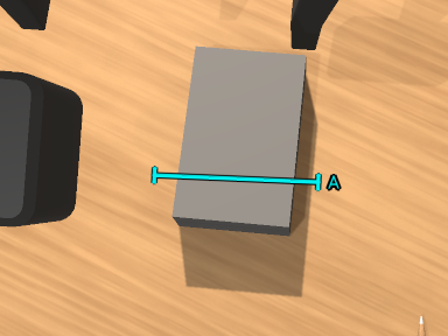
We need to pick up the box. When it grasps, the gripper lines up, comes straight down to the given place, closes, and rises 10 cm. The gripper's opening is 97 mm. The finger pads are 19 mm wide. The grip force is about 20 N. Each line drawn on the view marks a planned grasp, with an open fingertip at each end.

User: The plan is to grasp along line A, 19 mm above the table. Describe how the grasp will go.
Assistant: It's held firmly, and lifts cleanly.
